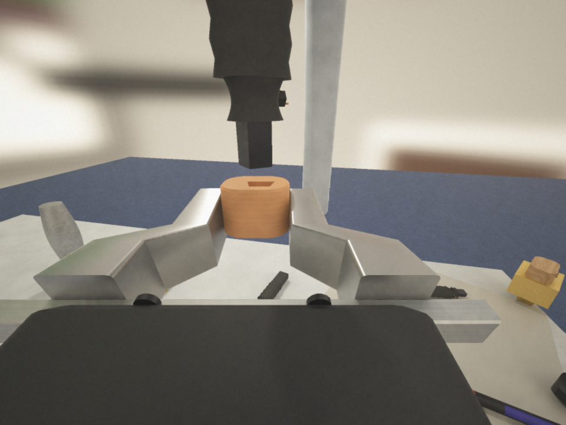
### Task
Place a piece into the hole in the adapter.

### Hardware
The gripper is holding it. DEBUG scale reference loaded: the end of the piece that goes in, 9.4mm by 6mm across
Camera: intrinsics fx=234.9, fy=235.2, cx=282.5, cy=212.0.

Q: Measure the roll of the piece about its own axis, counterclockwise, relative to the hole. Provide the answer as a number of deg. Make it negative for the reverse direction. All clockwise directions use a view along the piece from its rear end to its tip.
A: 25

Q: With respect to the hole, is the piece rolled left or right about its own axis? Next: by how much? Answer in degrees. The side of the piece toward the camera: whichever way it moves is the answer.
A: right, 25°

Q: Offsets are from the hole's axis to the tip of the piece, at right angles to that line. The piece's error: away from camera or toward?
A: Toward the camera.

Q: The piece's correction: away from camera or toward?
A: Away from the camera.

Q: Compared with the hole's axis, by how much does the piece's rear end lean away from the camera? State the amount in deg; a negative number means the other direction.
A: -2

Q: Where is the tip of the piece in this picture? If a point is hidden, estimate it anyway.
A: (257, 165)

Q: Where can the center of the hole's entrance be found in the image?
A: (260, 184)

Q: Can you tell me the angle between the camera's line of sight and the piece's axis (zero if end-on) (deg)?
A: 76°

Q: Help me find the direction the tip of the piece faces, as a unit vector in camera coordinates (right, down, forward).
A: [0.00, 0.91, 0.42]

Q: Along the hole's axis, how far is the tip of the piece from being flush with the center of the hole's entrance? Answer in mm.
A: 8.9 mm

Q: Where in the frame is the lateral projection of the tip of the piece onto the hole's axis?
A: (259, 158)

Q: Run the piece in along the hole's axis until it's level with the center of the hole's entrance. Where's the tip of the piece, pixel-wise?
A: (258, 195)
